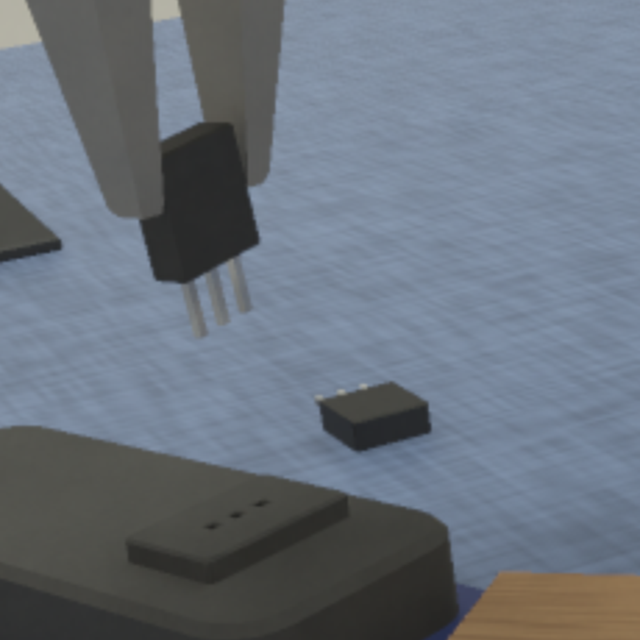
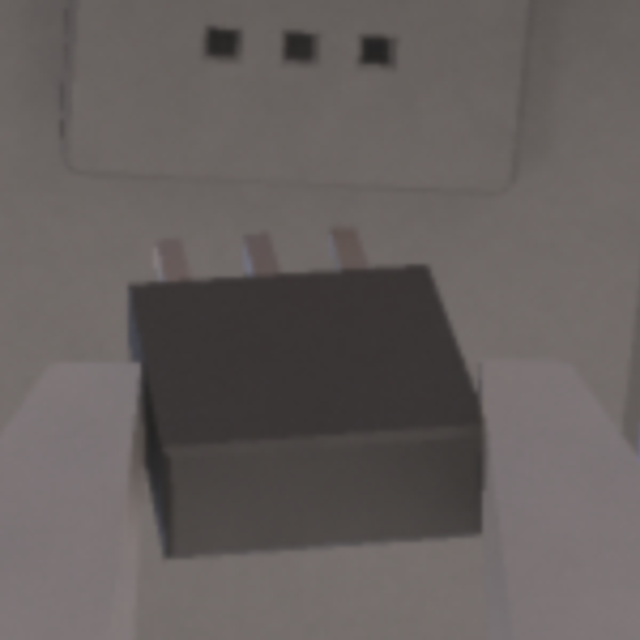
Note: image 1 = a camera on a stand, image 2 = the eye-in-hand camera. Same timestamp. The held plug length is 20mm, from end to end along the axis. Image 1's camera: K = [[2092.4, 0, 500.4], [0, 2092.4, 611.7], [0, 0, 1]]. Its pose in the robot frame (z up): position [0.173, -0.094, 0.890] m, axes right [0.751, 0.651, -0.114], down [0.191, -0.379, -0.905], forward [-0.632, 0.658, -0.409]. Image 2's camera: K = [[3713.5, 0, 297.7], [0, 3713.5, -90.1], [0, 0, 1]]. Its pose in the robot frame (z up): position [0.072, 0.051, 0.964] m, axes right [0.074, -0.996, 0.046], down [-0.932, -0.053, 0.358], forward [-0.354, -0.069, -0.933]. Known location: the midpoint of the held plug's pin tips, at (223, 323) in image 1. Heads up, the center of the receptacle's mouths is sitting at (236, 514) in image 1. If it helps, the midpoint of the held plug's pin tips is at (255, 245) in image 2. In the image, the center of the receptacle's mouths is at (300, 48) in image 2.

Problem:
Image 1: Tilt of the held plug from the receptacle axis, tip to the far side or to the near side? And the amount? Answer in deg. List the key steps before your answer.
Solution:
If it were straight, the held plug would be seen about 75° from end-on
It's seen about 71° from end-on
Its back end leans 75 - 71 = 4° to the near side, so its tip points to the far side
Answer: 4° to the far side
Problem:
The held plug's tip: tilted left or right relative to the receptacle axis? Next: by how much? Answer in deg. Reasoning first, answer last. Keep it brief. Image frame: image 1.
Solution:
Tip at (223, 323)
10 mm back along its center line: (201, 232)
If it were straight, that would be at (207, 229)
The difference has a component of 6.8 px left
At about 9.82 px/mm, that's 6.8 / 9.82 = 0.7 mm
Its back end leans asin(0.7 / 10) = 4° that way, so its tip points right
Answer: 4° right
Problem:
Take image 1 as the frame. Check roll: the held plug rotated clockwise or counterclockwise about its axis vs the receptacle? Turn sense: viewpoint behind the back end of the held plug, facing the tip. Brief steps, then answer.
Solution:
Across its tip, its midline runs from (198, 338) to (249, 308)
Matched to the receptacle, that would run from (195, 338) to (251, 309)
So it's rolled about 5° counterclockwise
Answer: counterclockwise
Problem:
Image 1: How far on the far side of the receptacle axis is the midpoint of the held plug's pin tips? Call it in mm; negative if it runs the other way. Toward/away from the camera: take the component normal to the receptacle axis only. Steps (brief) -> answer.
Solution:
Image 1: tip at (223, 323), receptacle at (236, 514)
Image 2: tip at (255, 245), receptacle at (300, 48)
Let g be the gap along the axis, d the offset away from image 1's camera, and s the offset to the right in image 1
s ≈ 2.2 mm
In image 1 it looks 19.8 mm out along the axis: 0.94 g + 0.35 d = 19.8
In image 2 it looks -2.7 mm across the axis (right is positive): -0.76 d - 0.65 s = -2.7
Solving: g = 20.4 mm, d = 1.7 mm
Answer: 1.7
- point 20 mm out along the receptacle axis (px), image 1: (204, 336)
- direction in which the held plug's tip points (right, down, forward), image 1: [0.17, 0.87, 0.47]
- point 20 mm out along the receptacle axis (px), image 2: (323, 244)
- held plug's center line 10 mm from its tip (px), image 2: (289, 364)
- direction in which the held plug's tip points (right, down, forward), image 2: [-0.14, -0.36, 0.92]
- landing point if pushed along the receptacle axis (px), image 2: (239, 44)
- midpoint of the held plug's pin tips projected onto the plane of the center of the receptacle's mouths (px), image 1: (255, 505)
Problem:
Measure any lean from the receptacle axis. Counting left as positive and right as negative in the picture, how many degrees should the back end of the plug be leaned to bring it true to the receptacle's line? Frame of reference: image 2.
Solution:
5°
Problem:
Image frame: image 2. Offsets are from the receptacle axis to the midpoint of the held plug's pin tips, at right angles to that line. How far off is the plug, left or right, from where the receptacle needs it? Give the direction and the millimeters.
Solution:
2.7 mm left
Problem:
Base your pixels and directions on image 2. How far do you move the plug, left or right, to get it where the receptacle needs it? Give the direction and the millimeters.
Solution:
2.7 mm right
